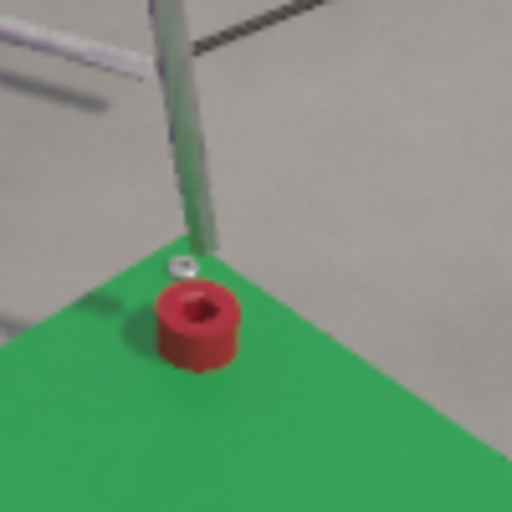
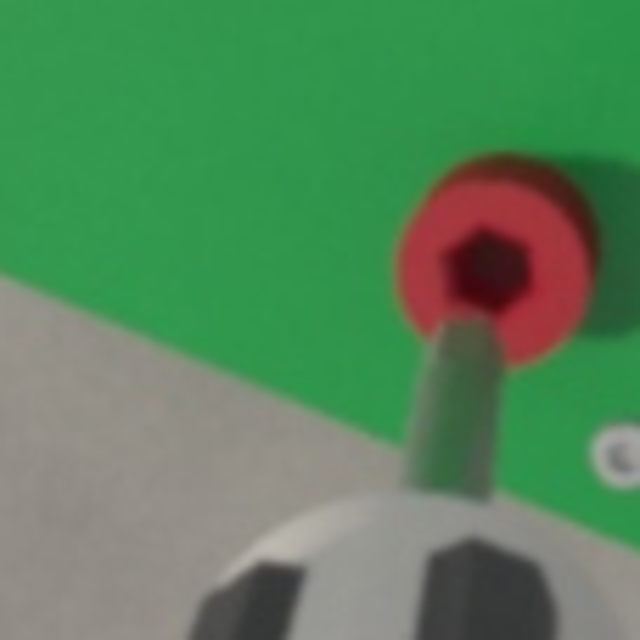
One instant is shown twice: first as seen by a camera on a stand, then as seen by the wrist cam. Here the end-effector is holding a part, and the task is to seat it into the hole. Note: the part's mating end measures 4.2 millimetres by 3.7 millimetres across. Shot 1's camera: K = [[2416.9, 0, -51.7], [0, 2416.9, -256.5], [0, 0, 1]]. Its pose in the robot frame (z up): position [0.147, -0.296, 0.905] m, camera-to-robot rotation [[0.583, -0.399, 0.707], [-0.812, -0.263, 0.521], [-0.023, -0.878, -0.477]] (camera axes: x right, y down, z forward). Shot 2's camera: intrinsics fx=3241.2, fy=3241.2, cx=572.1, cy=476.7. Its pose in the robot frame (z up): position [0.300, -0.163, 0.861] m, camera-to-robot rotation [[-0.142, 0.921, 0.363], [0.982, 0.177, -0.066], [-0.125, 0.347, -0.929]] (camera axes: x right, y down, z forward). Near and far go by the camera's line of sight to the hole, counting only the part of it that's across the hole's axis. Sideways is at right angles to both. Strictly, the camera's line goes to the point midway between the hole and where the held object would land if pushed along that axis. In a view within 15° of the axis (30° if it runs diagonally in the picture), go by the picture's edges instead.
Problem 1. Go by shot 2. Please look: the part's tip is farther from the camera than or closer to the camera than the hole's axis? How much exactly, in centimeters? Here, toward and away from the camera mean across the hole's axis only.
0.12 cm farther
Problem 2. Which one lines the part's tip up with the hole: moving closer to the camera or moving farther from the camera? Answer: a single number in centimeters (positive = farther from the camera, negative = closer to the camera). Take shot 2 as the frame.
-0.12
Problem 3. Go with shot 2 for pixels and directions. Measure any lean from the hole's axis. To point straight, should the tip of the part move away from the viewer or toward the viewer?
toward
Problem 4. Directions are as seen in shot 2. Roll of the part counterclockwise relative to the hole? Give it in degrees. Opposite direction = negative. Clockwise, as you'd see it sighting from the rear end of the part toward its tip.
22
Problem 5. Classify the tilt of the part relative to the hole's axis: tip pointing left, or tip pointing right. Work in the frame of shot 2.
left
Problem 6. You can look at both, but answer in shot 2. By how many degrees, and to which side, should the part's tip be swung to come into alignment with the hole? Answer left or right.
4 degrees, right
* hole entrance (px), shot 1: (198, 307)
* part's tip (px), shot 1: (204, 247)
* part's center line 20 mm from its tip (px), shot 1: (184, 122)
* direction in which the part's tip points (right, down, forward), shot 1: [0.17, 0.86, 0.49]
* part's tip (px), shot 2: (465, 349)
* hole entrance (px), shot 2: (491, 275)
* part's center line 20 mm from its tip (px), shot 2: (450, 451)
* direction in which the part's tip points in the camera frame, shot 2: [0.00, -0.27, 0.96]
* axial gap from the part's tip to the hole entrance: 0.88 cm
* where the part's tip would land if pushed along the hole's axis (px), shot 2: (491, 299)
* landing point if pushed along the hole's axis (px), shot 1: (202, 301)
